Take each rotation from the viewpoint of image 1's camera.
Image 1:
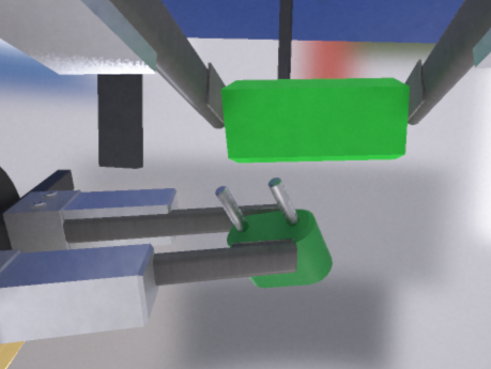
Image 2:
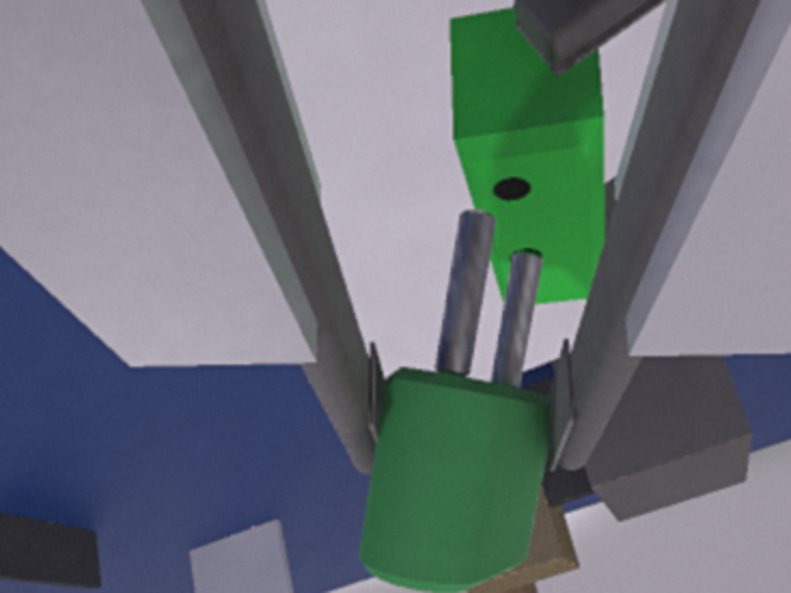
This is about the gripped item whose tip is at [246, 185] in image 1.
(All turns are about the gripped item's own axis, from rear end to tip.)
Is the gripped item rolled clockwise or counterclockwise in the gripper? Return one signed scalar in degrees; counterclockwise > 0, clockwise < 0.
-23

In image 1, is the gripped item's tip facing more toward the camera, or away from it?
toward

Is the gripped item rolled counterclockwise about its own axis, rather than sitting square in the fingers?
no
